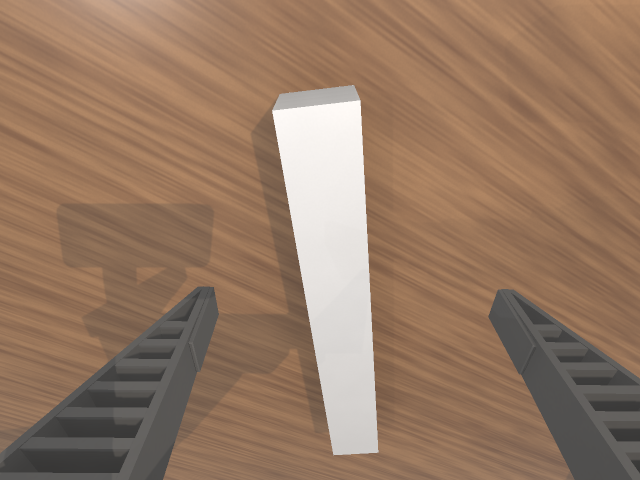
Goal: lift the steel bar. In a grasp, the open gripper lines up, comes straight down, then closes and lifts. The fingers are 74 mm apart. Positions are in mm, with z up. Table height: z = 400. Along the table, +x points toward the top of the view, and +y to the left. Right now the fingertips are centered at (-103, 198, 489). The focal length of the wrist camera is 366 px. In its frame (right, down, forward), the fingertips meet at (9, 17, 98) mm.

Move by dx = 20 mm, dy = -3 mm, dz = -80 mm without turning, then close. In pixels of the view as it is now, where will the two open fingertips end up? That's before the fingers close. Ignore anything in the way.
(261, 135) and (436, 137)

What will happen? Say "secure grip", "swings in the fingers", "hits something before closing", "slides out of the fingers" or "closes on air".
swings in the fingers

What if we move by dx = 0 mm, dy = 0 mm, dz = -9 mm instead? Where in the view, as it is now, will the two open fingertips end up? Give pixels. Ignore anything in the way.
(224, 278) and (479, 281)

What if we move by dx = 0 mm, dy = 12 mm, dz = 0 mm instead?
(173, 300) and (449, 303)

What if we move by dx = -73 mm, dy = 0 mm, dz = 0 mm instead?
(246, 447) and (443, 448)

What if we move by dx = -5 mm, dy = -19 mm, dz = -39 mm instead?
(295, 236) and (497, 238)
